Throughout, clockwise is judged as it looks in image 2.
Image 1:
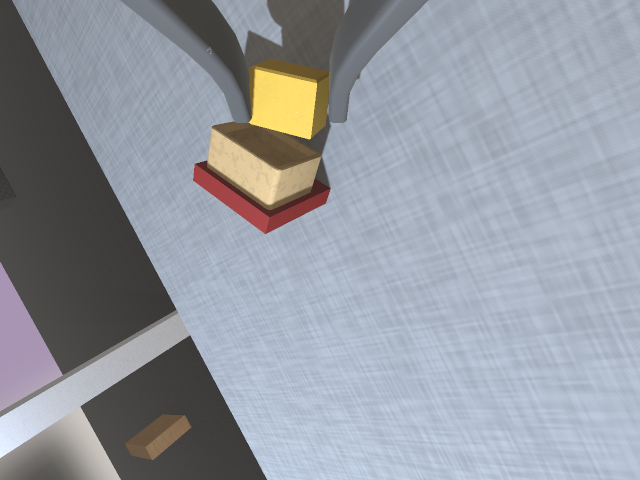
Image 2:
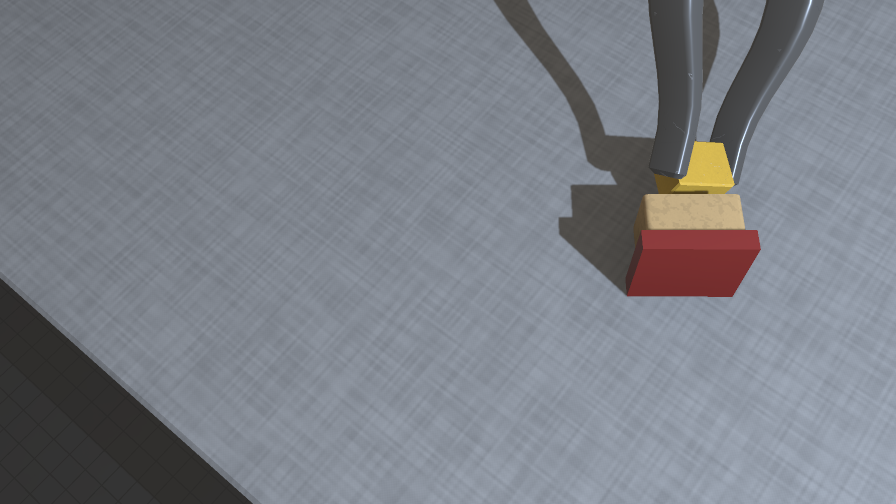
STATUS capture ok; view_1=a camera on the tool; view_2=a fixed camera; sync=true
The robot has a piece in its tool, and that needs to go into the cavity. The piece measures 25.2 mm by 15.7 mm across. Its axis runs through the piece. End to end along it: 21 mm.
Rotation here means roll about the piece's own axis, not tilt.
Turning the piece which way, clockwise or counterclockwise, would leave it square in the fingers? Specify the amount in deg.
clockwise, 20 degrees
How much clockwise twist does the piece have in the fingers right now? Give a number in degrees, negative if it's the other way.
-20
